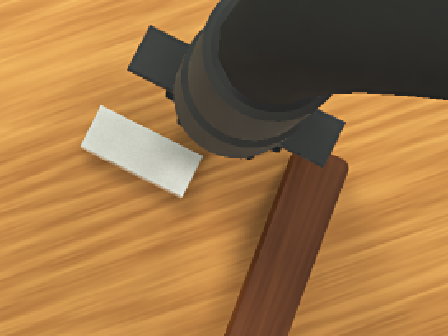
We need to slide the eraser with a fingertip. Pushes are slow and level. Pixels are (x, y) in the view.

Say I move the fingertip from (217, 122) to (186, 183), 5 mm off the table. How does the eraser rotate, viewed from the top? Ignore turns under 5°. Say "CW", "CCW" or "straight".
CW
